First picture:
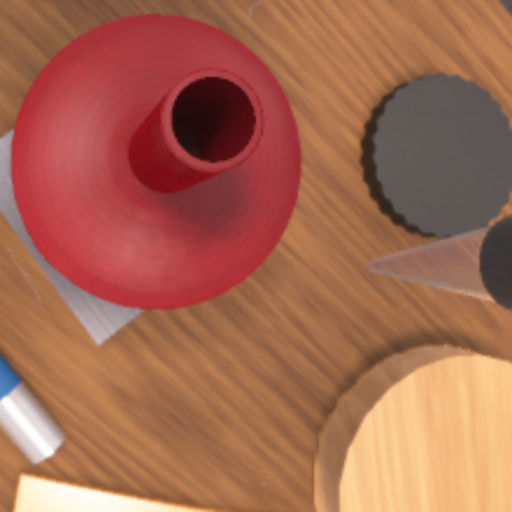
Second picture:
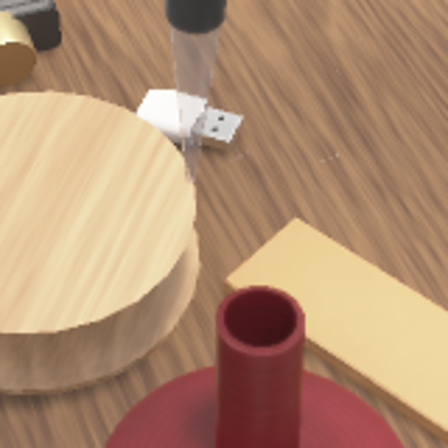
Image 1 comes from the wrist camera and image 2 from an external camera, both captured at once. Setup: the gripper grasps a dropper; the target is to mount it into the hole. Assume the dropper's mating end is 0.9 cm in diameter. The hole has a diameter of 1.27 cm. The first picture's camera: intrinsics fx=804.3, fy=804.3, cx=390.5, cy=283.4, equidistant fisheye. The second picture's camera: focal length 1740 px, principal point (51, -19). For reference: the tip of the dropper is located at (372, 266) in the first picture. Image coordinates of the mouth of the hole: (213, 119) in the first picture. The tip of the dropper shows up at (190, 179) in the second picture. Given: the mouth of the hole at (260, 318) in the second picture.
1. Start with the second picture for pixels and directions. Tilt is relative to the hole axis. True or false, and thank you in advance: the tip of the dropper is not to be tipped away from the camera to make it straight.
True

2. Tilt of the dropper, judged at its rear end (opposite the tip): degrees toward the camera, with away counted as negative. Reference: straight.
2.3°

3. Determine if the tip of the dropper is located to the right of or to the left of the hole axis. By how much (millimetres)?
left, 13 mm

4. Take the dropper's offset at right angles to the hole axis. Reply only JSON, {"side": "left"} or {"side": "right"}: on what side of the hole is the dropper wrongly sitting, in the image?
{"side": "left"}

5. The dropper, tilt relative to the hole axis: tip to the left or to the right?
left

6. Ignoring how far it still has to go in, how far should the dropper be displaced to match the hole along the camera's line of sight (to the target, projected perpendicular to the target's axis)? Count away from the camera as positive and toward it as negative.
-29 mm

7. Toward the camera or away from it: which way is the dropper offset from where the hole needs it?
Away
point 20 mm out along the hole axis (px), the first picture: (249, 93)
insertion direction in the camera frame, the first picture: [-0.42, -0.04, 0.90]
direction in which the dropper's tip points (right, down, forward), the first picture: [-0.38, -0.01, 0.92]
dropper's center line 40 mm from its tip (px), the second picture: (195, 22)
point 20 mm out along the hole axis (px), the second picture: (262, 240)
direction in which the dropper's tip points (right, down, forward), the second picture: [0.03, 0.74, 0.67]
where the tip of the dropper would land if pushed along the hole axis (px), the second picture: (190, 193)
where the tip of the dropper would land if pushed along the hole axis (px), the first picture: (363, 265)

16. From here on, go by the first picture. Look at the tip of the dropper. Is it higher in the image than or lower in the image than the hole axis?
lower

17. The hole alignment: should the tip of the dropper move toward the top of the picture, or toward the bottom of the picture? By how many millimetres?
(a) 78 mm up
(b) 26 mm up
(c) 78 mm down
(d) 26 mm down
b
